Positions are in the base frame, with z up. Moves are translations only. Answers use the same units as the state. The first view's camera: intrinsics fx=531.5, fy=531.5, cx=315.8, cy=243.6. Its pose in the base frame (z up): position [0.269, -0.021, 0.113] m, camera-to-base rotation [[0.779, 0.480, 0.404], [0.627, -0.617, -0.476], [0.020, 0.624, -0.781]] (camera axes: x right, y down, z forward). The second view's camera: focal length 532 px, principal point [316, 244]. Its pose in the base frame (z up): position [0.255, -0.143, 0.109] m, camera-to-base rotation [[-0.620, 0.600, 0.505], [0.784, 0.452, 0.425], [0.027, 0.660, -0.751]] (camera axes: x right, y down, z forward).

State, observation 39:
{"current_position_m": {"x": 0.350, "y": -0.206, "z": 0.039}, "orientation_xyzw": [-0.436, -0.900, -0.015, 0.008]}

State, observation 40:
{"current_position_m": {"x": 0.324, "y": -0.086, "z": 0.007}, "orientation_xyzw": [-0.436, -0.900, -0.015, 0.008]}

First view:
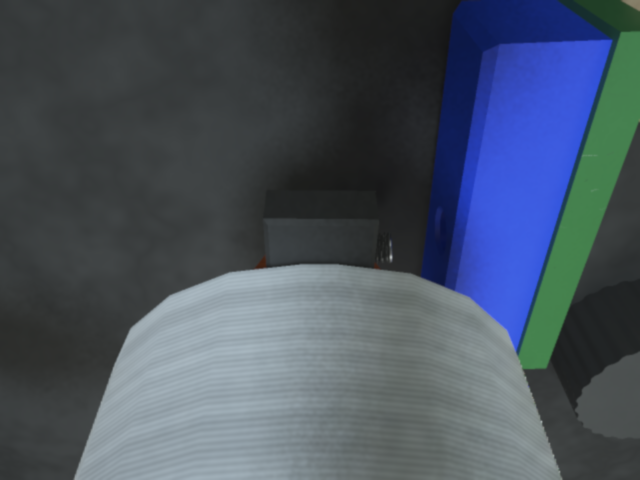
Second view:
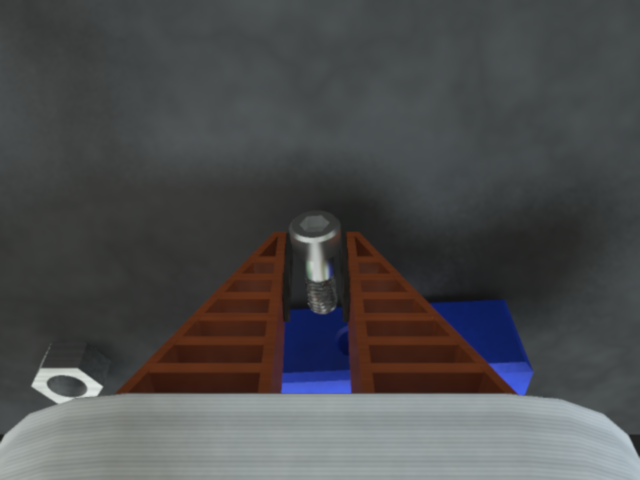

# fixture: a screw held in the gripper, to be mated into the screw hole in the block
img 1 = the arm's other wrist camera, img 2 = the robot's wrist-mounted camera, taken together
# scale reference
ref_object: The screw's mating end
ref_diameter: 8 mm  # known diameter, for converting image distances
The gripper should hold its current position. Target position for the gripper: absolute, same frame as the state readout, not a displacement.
{"x": 0.324, "y": -0.086, "z": 0.007}
